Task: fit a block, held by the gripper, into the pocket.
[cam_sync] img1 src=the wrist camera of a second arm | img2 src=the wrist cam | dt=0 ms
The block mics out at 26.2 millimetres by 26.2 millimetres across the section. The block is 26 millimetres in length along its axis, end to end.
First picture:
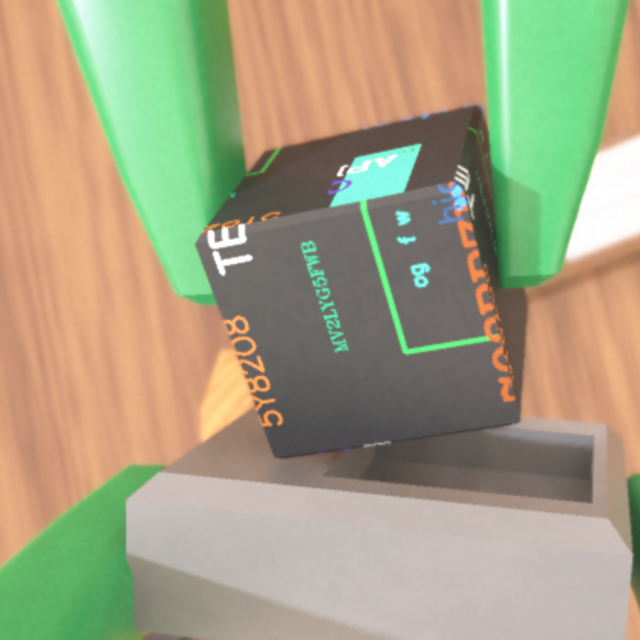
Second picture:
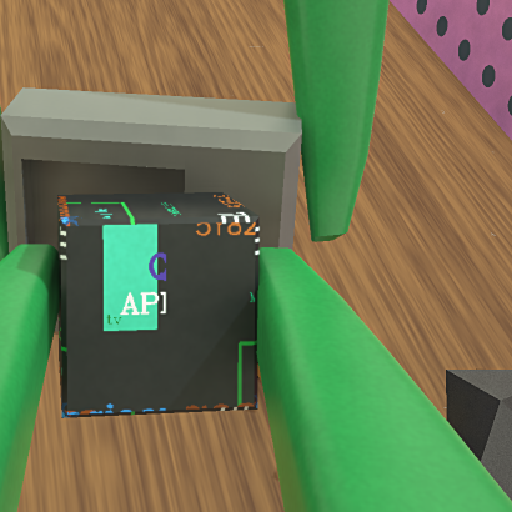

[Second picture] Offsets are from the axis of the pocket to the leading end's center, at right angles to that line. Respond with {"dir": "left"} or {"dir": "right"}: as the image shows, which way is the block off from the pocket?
{"dir": "right"}

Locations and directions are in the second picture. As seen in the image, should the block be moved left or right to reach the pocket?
Left

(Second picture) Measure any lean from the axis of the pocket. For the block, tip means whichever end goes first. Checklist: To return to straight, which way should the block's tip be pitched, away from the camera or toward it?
The tip should be pitched 23° toward the camera.

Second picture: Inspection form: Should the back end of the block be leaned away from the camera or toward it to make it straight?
The back end should be leaned 23° away from the camera.

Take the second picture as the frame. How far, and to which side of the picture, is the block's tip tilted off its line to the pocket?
8° to the left

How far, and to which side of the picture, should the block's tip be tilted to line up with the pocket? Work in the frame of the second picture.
8° to the right
